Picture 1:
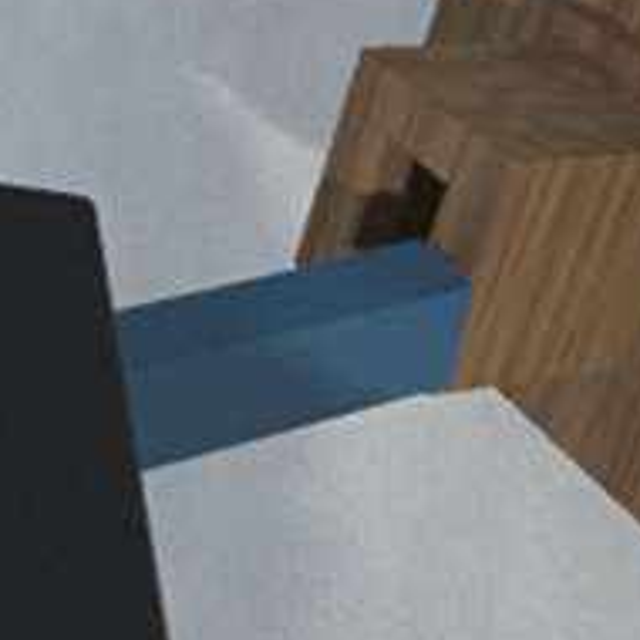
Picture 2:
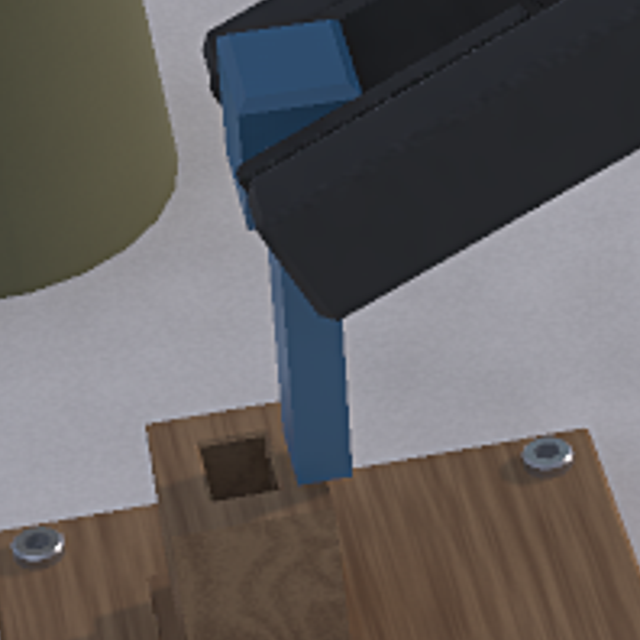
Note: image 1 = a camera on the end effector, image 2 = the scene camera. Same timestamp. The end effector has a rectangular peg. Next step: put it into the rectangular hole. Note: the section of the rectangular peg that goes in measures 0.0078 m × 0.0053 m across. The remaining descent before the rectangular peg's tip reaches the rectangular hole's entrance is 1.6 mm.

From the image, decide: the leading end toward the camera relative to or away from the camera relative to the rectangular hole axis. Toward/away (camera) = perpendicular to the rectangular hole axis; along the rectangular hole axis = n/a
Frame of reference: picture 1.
Toward
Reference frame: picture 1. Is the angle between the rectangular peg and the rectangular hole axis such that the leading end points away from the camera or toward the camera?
Toward
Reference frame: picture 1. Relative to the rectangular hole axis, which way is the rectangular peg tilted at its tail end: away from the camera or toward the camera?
Away
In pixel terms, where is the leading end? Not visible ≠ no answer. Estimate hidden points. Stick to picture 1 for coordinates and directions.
(435, 312)
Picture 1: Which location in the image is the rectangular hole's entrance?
(393, 217)
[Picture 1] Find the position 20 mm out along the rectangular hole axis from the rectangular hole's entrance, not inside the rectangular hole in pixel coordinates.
(146, 238)
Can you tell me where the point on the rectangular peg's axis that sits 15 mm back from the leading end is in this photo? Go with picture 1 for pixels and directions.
(244, 361)
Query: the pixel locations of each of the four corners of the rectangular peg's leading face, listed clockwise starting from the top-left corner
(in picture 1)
(420, 239), (475, 285), (450, 386), (397, 337)
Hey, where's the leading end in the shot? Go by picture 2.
(317, 453)
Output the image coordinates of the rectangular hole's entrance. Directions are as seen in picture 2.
(238, 465)
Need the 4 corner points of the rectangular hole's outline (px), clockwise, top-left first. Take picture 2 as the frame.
(198, 443), (264, 432), (279, 487), (212, 499)
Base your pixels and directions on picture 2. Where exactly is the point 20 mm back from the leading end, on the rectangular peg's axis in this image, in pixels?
(305, 294)
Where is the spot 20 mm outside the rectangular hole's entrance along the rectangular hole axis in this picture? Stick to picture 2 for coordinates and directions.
(214, 293)
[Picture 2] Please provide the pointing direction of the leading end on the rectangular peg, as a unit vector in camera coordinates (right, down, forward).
[-0.04, 0.68, 0.73]
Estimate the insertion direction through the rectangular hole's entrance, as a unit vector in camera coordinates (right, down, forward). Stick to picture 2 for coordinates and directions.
[0.02, 0.76, 0.65]
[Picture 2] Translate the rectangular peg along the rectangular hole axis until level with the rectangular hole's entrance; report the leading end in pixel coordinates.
(319, 466)
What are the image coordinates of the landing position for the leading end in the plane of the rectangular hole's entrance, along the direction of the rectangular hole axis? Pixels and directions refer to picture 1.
(454, 310)
